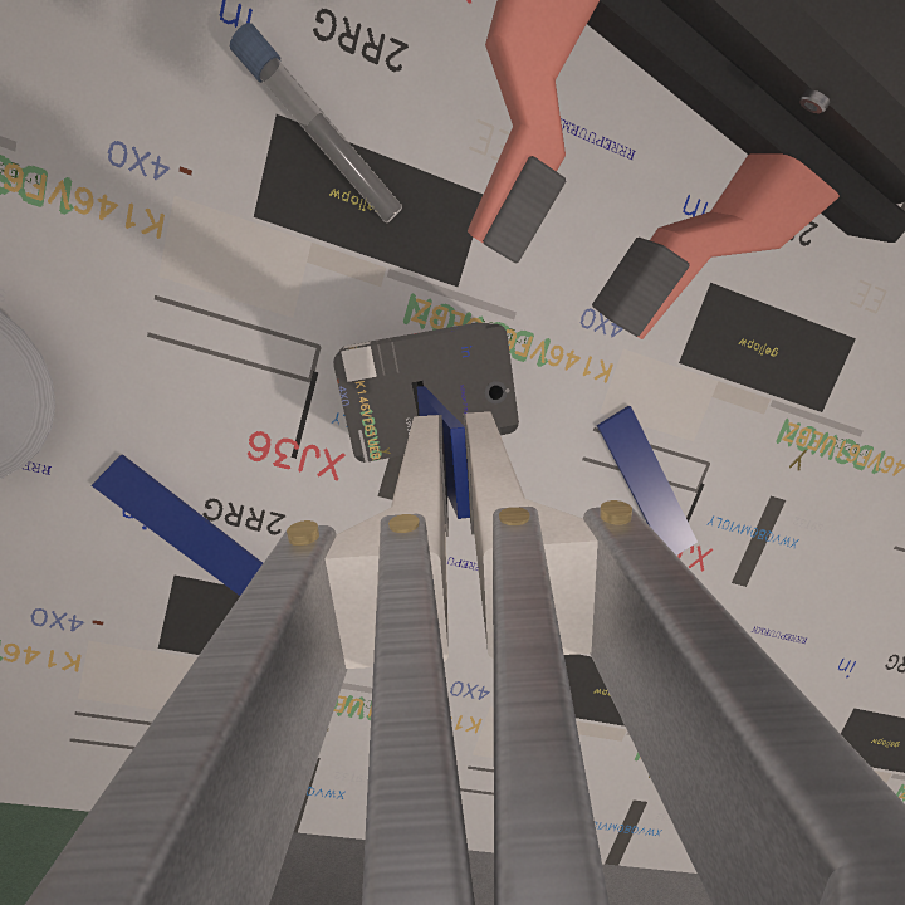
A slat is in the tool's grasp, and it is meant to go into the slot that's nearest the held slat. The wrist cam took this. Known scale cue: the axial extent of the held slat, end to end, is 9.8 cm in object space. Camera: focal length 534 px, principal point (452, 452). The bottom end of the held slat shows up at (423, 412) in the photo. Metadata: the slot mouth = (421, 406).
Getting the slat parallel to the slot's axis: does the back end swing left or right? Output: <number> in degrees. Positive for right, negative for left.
+1
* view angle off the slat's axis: 9°
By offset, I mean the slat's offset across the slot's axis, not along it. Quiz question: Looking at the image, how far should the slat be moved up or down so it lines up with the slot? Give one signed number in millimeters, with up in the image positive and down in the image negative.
-1.7 mm
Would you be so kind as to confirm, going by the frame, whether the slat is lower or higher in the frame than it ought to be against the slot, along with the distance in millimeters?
Higher, 1.7 mm
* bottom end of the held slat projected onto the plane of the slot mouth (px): (417, 403)
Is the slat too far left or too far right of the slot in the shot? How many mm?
Left, 1.7 mm
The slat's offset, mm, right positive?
-1.7 mm
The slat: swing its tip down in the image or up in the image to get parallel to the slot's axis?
up
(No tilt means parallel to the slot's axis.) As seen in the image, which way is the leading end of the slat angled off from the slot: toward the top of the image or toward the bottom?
bottom
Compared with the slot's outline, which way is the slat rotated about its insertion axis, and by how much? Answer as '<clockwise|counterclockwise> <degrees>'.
clockwise 5
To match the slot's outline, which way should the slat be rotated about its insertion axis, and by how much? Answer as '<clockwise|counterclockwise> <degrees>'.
counterclockwise 5
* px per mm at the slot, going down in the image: 2.2
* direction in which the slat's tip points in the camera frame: [-0.14, -0.21, 0.97]
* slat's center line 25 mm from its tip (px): (429, 422)
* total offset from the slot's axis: 2.4 mm
